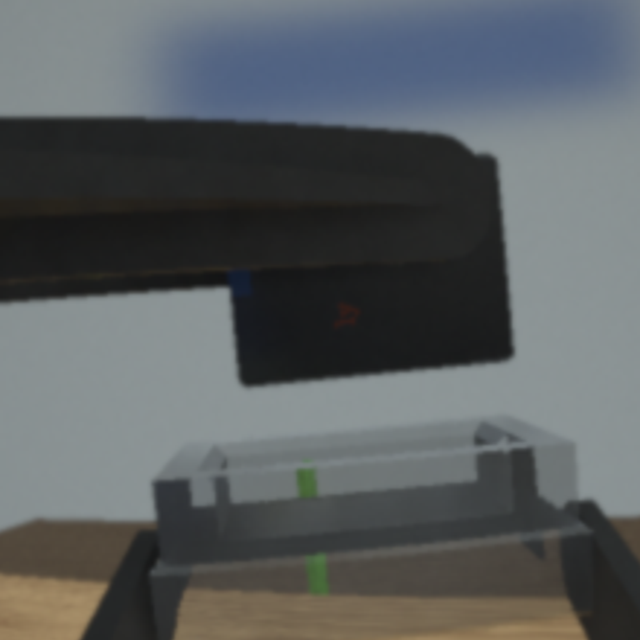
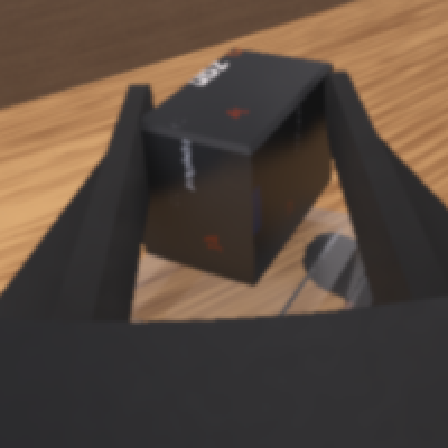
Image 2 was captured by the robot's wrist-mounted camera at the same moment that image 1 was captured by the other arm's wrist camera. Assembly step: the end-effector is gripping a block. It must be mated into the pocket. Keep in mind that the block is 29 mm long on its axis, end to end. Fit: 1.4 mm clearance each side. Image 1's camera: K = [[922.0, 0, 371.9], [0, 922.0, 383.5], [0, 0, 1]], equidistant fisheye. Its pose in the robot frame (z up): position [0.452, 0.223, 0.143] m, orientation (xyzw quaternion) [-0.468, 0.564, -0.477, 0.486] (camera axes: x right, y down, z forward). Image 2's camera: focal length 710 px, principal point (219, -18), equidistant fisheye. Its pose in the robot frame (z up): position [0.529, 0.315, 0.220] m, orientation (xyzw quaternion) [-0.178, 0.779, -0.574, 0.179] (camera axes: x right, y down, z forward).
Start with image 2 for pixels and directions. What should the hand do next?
Shift the block 2.1 mm left and 2.3 mm closer to the camera. Then guide it straight in.

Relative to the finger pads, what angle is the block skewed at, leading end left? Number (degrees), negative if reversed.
1

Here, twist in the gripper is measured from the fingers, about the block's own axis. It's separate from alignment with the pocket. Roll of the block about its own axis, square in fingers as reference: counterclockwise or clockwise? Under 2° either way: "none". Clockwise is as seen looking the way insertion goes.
Clockwise
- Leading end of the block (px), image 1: (370, 369)
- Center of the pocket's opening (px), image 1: (355, 443)
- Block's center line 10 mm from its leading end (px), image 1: (364, 301)
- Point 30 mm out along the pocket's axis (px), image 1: (339, 242)
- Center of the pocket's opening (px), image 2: (237, 268)
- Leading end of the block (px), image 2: (244, 219)
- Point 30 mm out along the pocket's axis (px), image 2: (228, 143)
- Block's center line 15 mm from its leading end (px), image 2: (242, 156)
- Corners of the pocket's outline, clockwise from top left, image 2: (229, 207), (332, 229), (248, 348), (129, 308)
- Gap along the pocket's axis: 10.9 mm
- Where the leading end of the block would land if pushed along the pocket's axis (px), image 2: (247, 261)
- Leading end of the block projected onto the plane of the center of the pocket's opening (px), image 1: (376, 442)
